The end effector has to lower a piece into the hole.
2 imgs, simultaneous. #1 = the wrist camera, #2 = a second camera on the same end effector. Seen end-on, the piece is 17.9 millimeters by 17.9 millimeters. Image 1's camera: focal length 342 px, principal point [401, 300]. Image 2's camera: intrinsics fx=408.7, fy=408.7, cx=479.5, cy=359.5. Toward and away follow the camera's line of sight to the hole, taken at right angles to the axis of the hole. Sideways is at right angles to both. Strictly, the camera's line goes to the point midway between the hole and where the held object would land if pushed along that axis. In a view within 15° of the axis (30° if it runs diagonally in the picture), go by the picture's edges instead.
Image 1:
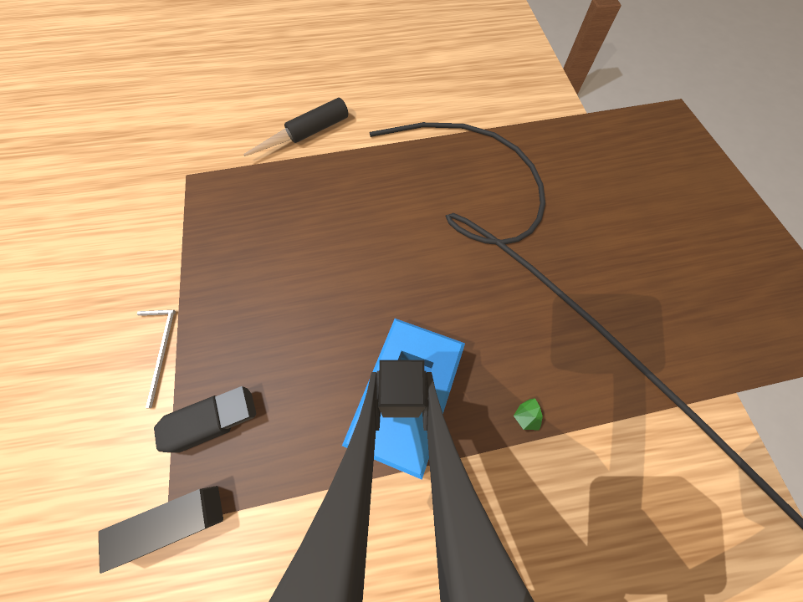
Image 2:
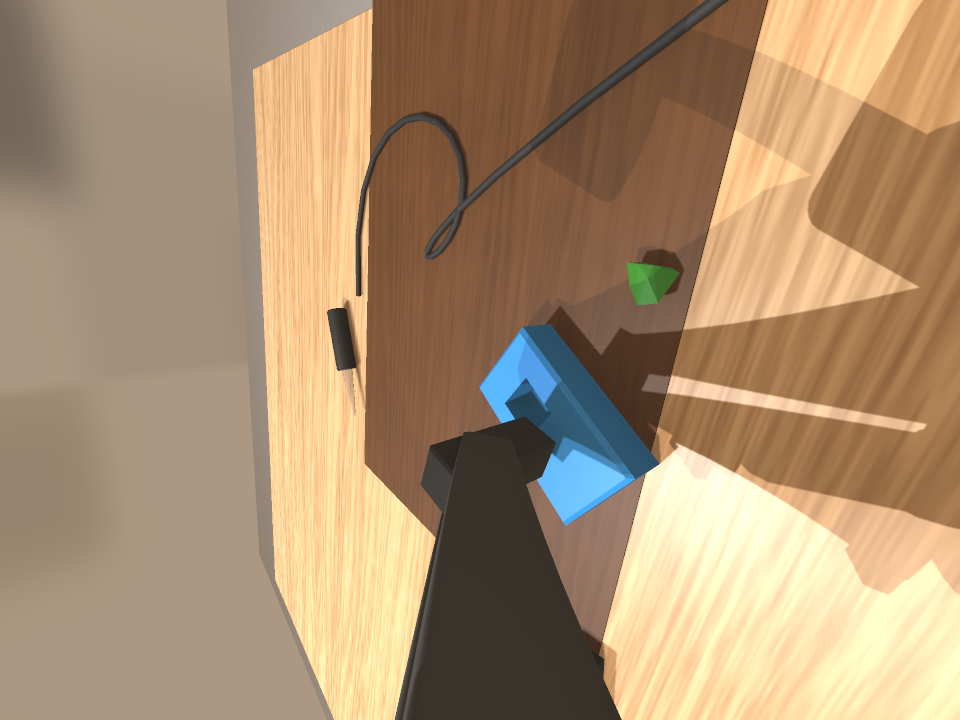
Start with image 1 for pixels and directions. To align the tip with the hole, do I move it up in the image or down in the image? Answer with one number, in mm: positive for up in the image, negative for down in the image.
15.8
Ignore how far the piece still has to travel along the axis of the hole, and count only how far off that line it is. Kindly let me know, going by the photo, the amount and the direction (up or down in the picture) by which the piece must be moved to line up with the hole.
Up, 15.8 mm
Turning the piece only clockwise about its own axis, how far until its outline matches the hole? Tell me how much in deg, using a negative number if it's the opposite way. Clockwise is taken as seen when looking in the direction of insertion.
21
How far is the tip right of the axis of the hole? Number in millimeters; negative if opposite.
-6.0
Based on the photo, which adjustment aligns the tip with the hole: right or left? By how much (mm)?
Right, 6.0 mm
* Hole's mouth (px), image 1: [411, 372]
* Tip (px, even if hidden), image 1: [400, 399]
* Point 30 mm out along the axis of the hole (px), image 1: [413, 359]
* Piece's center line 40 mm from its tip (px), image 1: [401, 386]
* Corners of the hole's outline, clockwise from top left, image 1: [401, 350], [433, 362], [422, 395], [388, 382]
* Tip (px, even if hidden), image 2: [534, 445]
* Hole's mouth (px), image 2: [526, 408]
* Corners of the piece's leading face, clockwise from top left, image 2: [527, 419], [555, 442], [542, 472], [516, 448]
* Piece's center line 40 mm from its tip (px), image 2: [458, 474]
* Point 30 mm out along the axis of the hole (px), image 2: [475, 423]
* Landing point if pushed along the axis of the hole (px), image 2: [548, 440]
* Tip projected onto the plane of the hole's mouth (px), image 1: [400, 401]
